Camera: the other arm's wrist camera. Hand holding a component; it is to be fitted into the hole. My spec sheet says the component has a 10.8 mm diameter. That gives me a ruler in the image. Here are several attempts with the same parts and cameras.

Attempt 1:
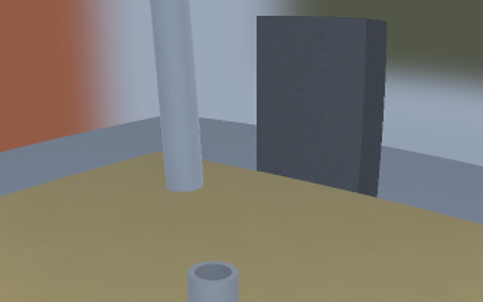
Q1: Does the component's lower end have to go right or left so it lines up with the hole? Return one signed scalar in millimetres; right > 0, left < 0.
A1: +8

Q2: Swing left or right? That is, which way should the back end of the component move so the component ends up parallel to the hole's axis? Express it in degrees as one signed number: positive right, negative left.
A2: +3

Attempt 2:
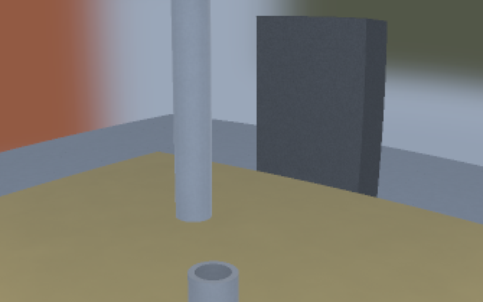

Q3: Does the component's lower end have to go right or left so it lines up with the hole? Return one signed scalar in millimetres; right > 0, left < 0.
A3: +6

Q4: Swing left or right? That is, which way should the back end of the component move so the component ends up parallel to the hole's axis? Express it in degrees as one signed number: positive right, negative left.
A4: -1

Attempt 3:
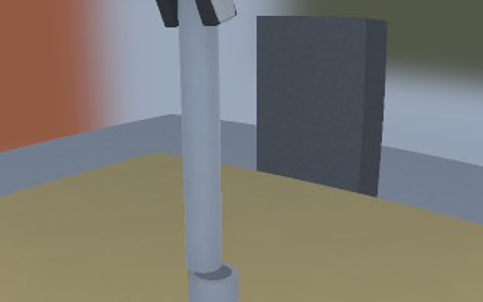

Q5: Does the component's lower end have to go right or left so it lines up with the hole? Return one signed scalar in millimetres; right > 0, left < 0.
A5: +3

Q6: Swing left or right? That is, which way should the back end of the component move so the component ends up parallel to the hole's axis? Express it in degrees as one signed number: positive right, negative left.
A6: 0

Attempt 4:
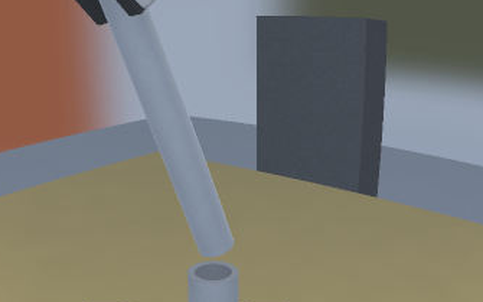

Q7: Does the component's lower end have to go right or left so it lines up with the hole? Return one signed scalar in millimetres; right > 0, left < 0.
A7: -1

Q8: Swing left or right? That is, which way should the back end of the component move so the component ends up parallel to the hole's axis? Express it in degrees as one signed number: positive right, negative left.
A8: +17
